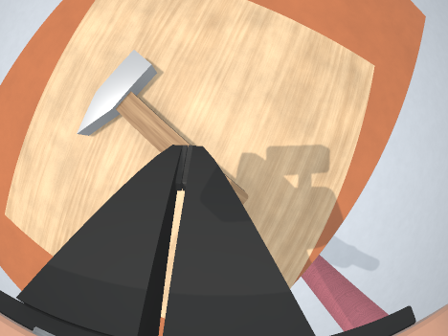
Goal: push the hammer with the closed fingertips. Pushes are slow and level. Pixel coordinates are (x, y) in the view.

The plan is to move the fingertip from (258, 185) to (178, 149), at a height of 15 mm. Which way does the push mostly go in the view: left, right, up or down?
left

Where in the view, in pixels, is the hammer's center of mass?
(124, 96)

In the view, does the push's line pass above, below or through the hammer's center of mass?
Below it

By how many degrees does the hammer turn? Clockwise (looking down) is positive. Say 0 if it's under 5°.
16
